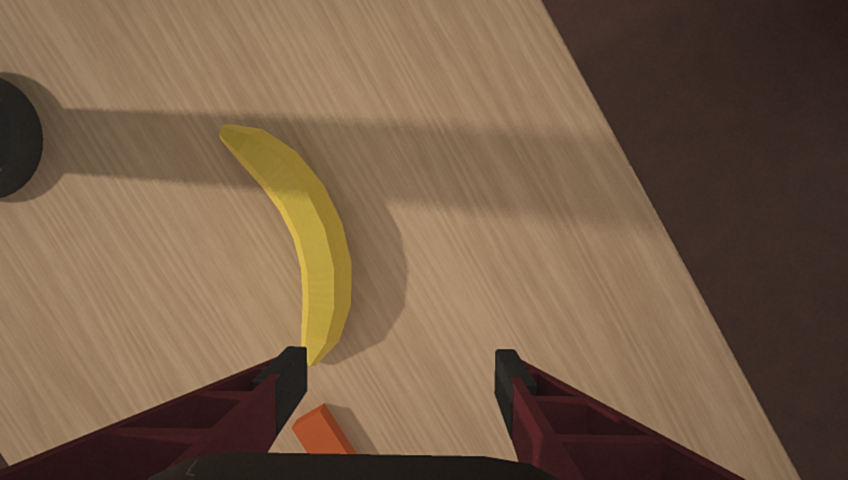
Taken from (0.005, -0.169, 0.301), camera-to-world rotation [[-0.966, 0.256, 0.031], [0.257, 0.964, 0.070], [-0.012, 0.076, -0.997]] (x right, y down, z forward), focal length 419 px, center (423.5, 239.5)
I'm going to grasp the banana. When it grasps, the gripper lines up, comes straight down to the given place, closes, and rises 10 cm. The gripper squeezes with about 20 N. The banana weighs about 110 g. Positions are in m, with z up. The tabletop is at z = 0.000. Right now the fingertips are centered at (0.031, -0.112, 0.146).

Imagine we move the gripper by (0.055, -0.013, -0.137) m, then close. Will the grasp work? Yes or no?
Yes
